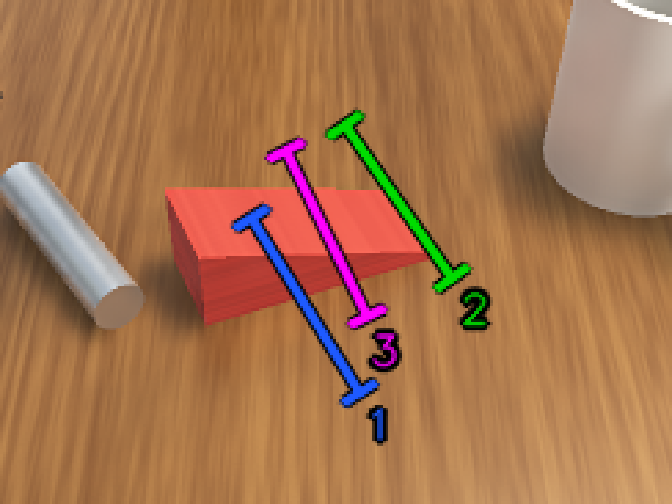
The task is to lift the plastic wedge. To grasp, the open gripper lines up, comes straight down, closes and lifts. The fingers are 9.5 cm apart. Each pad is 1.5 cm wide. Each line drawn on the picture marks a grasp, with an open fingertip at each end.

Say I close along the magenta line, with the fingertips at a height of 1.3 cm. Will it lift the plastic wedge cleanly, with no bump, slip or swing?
Yes
